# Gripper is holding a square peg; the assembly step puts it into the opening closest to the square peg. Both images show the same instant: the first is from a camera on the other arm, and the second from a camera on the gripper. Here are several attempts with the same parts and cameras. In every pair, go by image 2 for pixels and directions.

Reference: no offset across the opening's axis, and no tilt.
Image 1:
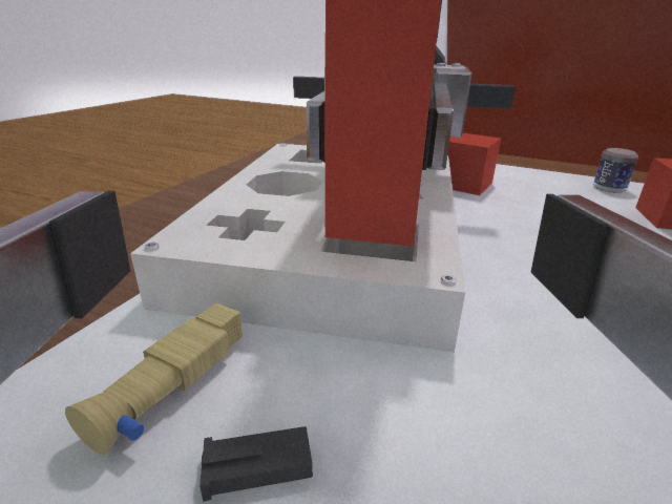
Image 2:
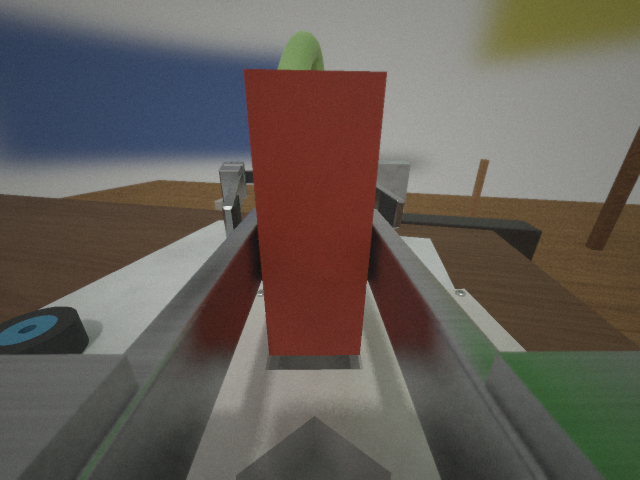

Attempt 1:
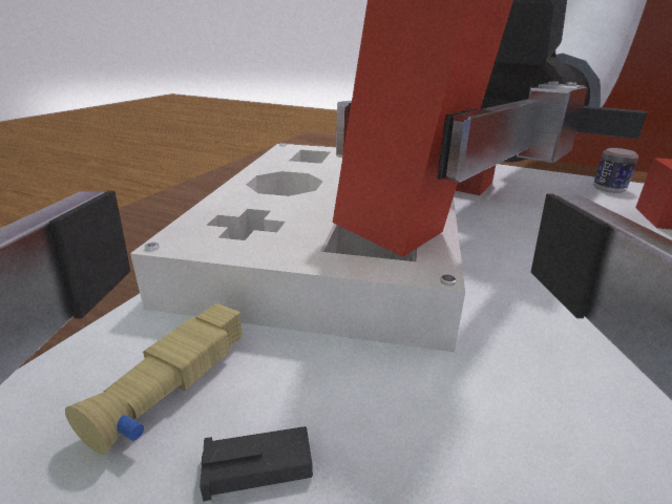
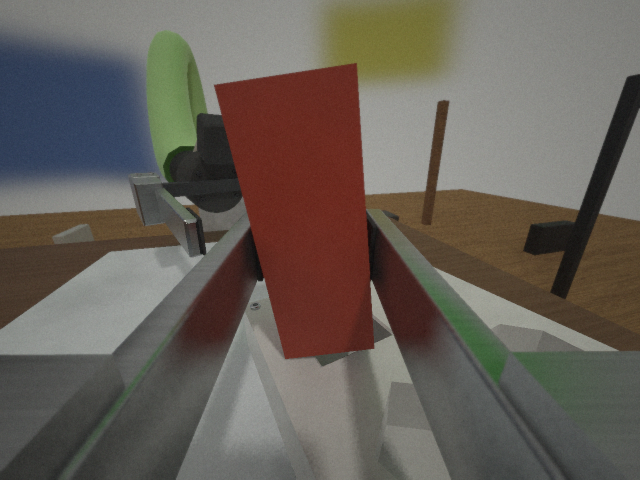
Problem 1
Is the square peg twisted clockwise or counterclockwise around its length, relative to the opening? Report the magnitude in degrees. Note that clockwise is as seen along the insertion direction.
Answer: clockwise, 27.4°

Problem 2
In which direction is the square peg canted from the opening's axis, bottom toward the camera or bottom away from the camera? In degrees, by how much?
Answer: away, 3.7°

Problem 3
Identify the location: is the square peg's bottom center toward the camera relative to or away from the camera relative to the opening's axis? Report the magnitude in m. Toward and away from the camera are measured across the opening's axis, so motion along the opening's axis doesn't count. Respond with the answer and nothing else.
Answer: toward, 0.0048 m

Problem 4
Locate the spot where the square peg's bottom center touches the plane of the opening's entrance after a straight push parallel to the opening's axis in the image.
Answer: (327, 329)

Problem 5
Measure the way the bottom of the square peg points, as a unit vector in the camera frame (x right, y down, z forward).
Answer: [0.13, 0.91, 0.40]

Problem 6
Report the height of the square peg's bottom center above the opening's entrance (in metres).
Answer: 0.0038 m

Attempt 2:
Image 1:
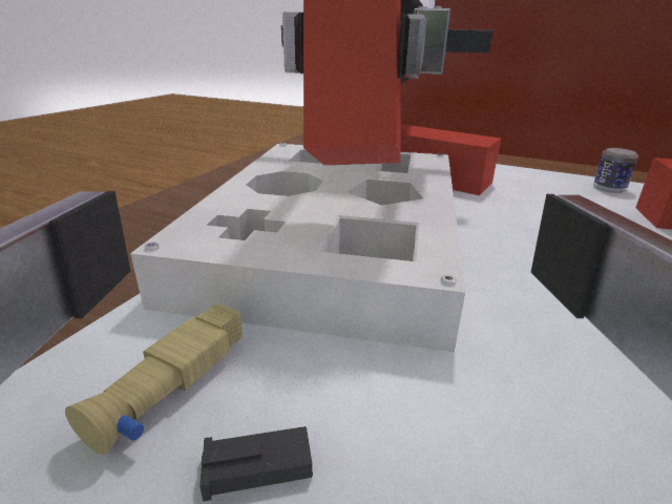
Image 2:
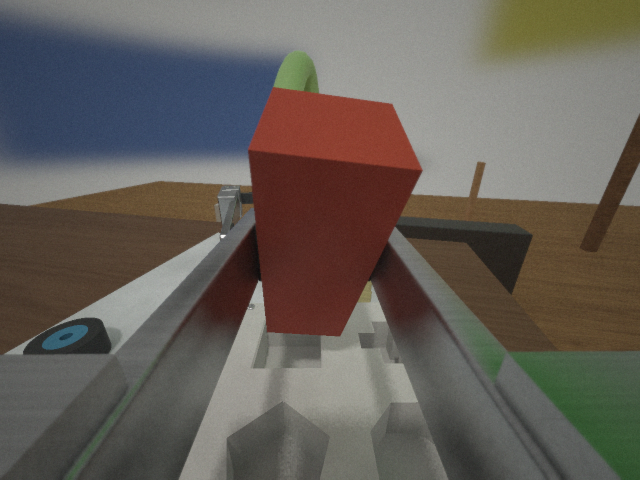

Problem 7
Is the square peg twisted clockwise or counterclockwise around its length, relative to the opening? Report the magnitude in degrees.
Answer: 0.0°

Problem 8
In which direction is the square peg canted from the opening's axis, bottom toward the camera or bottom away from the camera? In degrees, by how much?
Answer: away, 27.0°

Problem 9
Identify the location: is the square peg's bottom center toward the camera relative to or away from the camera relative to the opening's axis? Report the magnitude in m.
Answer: toward, 0.0065 m

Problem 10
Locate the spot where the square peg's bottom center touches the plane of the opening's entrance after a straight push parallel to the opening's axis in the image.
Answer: (306, 348)

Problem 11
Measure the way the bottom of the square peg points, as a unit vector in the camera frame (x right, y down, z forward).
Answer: [-0.12, 0.65, 0.75]

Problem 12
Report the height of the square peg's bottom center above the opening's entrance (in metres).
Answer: 0.0316 m

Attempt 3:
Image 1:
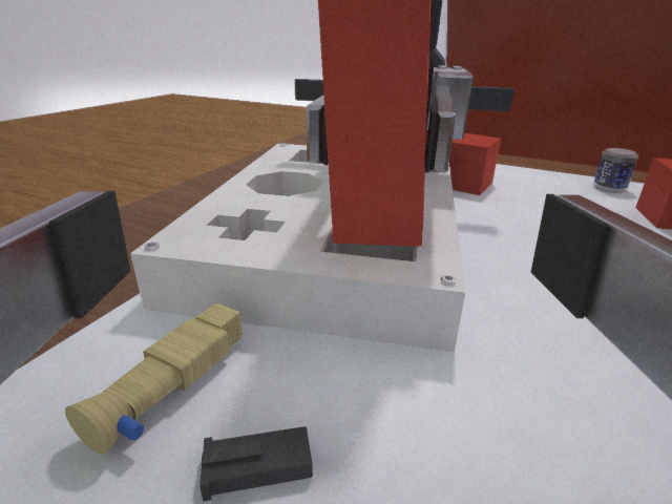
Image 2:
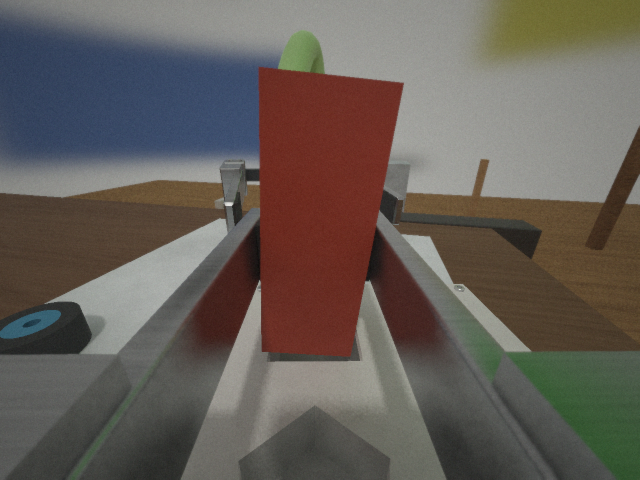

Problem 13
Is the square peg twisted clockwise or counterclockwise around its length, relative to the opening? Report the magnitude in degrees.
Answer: clockwise, 0.4°

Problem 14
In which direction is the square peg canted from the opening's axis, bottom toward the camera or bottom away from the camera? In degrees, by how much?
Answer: away, 2.1°

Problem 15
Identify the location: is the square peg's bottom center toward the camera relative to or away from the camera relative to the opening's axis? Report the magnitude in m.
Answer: toward, 0.0009 m

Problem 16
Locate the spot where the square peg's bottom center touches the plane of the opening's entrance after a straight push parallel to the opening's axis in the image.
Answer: (308, 328)

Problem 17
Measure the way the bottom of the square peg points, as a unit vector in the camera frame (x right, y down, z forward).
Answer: [-0.09, 0.91, 0.41]

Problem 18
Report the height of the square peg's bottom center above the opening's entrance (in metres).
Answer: 0.0036 m

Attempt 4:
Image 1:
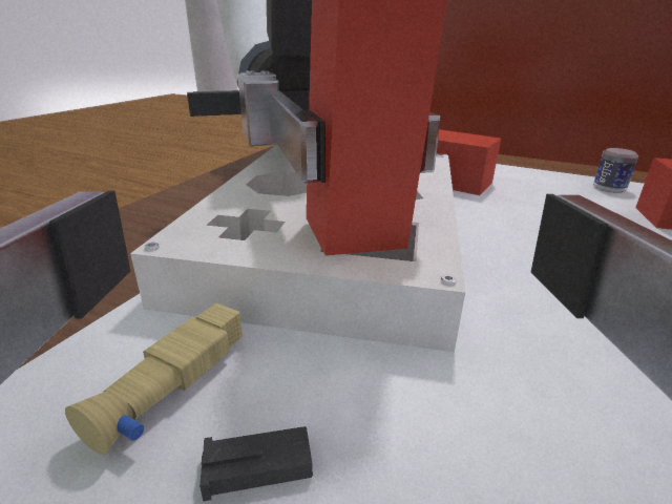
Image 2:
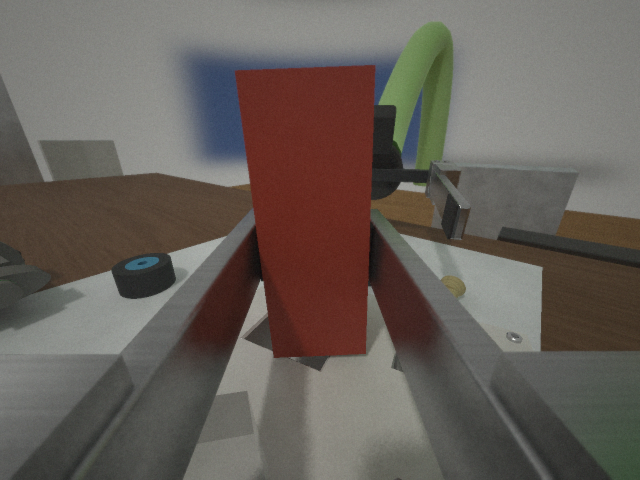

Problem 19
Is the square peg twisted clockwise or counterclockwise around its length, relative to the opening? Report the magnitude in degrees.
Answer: counterclockwise, 27.2°

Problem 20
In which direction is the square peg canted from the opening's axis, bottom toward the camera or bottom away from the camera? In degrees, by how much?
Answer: toward, 1.5°

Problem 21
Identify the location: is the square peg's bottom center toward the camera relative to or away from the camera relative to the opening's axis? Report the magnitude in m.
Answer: toward, 0.0027 m

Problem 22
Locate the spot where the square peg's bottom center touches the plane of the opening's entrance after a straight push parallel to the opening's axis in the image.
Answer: (319, 327)

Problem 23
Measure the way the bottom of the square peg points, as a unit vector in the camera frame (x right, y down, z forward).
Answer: [0.04, 0.94, 0.35]

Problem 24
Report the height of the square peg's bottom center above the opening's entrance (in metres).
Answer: 0.0012 m

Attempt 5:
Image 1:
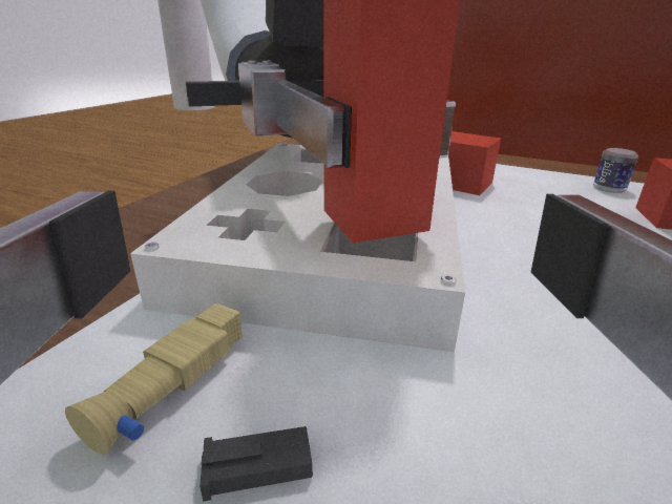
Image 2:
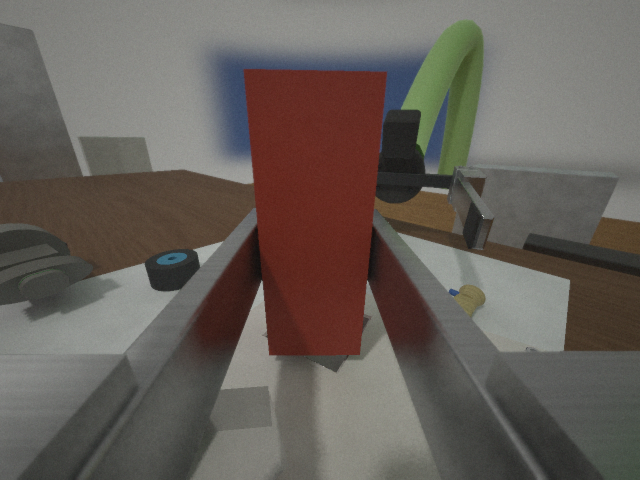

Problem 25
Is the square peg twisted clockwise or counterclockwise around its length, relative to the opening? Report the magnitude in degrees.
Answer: counterclockwise, 31.7°

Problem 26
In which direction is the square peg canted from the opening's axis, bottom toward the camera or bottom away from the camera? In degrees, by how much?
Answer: 0.0°

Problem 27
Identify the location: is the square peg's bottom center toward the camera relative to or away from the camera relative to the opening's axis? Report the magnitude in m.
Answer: toward, 0.0047 m

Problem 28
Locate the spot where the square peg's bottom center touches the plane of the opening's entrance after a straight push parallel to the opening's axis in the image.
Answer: (314, 332)

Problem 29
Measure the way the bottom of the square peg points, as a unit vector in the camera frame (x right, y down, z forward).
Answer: [-0.01, 0.92, 0.38]

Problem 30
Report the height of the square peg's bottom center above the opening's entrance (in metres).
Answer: 0.0049 m
